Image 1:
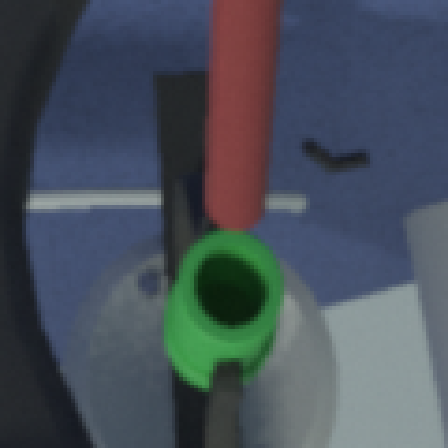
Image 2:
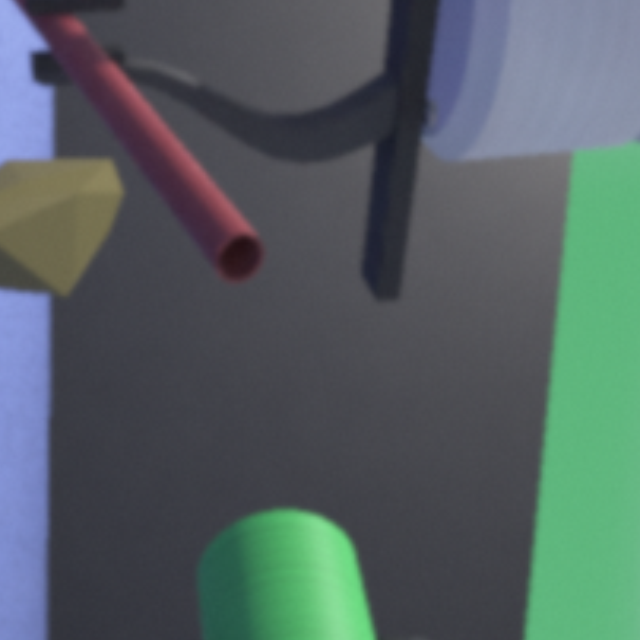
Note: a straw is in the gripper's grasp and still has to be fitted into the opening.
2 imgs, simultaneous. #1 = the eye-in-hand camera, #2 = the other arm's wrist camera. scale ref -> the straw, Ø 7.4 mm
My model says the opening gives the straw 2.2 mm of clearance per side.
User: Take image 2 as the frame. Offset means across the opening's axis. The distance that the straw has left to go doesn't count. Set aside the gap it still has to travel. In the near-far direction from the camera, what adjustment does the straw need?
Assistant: Move it farther from the camera.

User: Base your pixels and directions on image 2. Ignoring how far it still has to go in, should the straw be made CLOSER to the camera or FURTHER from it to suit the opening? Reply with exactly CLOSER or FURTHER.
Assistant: FURTHER

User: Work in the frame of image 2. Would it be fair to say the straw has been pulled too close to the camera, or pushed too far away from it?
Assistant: pulled

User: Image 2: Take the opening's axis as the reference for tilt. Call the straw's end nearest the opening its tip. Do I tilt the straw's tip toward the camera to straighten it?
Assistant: Yes.

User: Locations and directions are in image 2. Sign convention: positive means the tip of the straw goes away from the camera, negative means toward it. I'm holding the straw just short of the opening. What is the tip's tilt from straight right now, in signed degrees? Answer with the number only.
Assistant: 3.3

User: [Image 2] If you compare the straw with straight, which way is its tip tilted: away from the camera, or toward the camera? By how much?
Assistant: Away from the camera, 3.3 degrees

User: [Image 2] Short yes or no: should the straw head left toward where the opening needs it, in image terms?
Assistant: Yes

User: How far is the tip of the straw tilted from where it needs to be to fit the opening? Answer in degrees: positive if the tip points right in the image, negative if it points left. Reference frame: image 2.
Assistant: +15.7°
